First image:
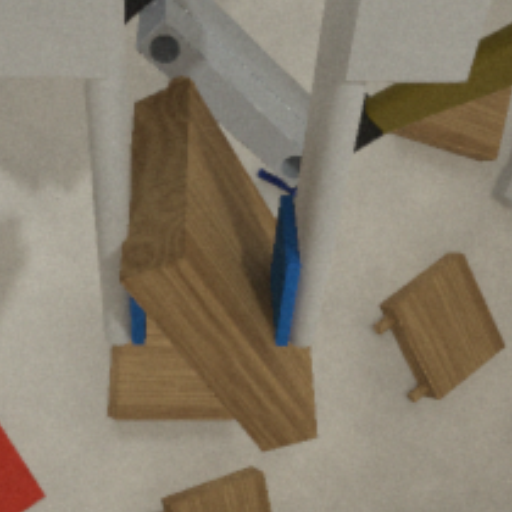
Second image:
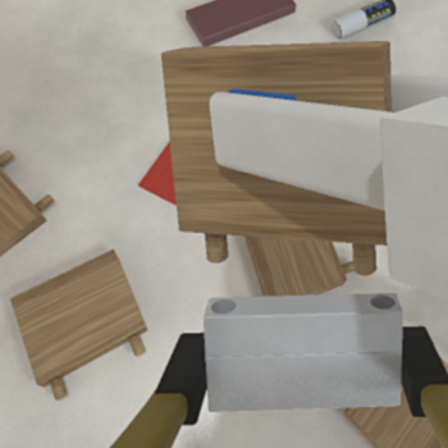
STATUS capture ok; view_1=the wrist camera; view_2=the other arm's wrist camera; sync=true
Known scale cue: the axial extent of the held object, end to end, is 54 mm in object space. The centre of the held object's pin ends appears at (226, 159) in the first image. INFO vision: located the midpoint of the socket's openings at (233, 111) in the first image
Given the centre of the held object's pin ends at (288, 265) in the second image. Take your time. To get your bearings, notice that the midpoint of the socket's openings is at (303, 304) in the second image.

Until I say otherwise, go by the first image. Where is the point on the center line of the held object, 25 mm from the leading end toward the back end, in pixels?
(227, 247)
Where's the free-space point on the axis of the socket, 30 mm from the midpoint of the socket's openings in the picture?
(234, 206)
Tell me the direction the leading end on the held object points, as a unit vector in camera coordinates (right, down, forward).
[0.03, -0.80, 0.60]
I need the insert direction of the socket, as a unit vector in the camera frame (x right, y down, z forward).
[0.04, -0.76, 0.65]
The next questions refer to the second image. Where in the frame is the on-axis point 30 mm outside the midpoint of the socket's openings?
(301, 185)
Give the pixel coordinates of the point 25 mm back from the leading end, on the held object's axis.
(282, 166)
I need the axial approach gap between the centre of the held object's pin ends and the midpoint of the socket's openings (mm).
7.5
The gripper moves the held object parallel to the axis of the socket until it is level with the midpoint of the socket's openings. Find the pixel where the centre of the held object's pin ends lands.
(289, 292)
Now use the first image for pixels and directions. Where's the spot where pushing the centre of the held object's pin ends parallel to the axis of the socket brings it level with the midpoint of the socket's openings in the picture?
(226, 137)
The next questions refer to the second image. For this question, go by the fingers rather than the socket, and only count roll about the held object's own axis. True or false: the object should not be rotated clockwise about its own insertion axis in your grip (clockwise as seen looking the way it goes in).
False
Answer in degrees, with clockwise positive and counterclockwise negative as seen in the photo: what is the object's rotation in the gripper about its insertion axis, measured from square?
-29°
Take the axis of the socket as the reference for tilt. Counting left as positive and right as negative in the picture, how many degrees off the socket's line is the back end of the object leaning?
3°
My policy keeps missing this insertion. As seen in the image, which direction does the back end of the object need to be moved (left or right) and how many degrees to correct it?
Right, 3 degrees
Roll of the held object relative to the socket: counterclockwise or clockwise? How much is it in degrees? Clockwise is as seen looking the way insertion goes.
18° clockwise
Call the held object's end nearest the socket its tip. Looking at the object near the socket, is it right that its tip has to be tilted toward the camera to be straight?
No
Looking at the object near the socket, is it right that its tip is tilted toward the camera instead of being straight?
Yes
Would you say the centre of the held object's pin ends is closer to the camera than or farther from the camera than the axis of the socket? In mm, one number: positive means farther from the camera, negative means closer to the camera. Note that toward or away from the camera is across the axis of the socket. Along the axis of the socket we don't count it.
5.2
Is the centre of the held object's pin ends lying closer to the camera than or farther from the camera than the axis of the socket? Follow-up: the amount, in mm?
5.2 mm farther
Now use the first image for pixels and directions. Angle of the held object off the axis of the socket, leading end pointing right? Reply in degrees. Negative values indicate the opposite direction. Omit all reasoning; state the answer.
0
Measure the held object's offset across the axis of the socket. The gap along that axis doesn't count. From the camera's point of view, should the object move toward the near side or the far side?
Toward the near side.
